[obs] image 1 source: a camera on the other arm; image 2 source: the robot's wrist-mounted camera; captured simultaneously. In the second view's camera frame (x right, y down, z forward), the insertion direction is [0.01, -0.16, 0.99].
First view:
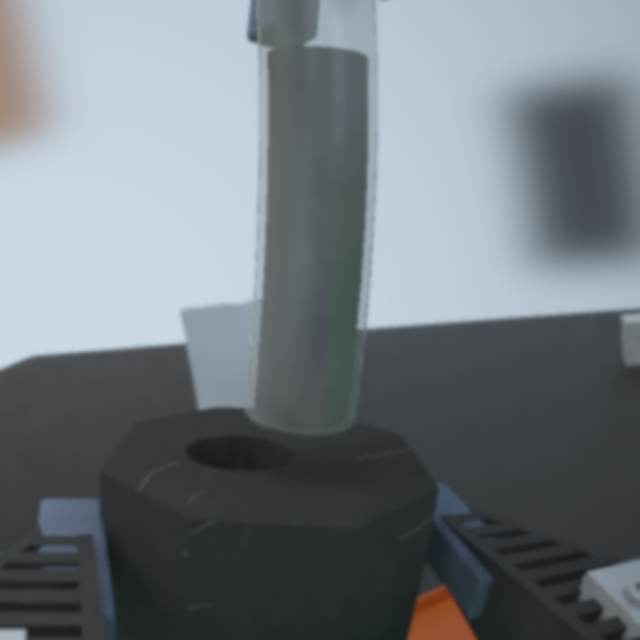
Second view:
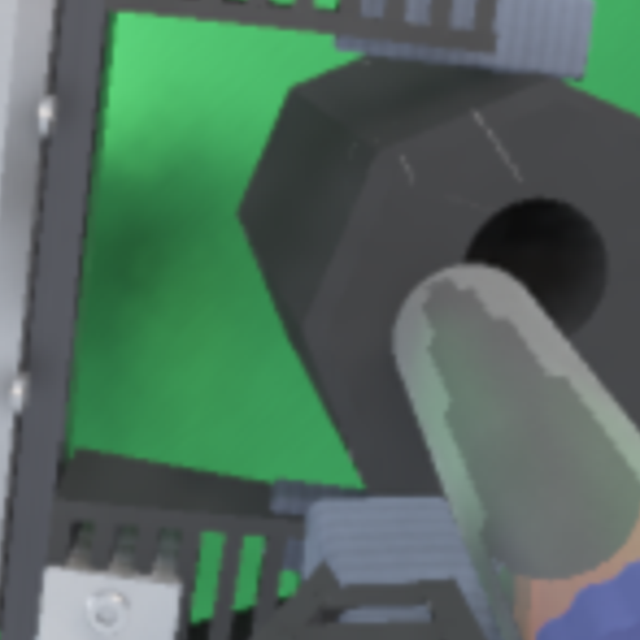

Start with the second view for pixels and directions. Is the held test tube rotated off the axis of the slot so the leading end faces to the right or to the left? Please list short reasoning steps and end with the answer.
Leading end at (466, 336)
50 mm back along its center line: (556, 495)
If it were straight, that would be at (616, 496)
The difference has a component of 59.4 px to the left
At about 11.95 px/mm, that's 59.4 / 11.95 = 5.0 mm
Its tail end leans asin(5.0 / 50) = 6° that way, so its leading end points to the right
Answer: Right
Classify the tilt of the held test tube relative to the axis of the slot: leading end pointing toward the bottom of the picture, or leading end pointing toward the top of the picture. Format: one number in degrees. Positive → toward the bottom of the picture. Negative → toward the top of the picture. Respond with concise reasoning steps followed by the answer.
Leading end at (466, 336)
50 mm back along its center line: (556, 495)
If it were straight, that would be at (616, 496)
The difference has a component of 2.0 px toward the top of the picture
At about 11.95 px/mm, that's 2.0 / 11.95 = 0.2 mm
Its tail end leans asin(0.2 / 50) = 0° that way
Answer: 0
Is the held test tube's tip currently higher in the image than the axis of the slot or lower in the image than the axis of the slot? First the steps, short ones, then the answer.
Leading end at (466, 336), slot at (535, 273)
Gap along the axis ≈ 7.7 mm
Pushed straight in, it lands at (450, 318)
Its miss has a component of 44.3 px toward the bottom of the picture
Scale that way ≈ 8.59 px/mm
Offset = 44.3 / 8.59 = 5.2 mm
Answer: Lower
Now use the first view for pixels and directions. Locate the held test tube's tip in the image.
(299, 419)
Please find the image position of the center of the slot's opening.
(239, 452)
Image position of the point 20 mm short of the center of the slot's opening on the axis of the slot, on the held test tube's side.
(245, 326)
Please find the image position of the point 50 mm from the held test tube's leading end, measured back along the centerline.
(317, 62)
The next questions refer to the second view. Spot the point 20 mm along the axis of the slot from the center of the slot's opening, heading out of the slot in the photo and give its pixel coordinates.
(590, 316)
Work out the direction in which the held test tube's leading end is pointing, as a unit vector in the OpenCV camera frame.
[0.11, -0.16, 0.98]
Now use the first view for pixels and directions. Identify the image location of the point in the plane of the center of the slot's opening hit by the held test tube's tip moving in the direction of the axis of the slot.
(295, 470)
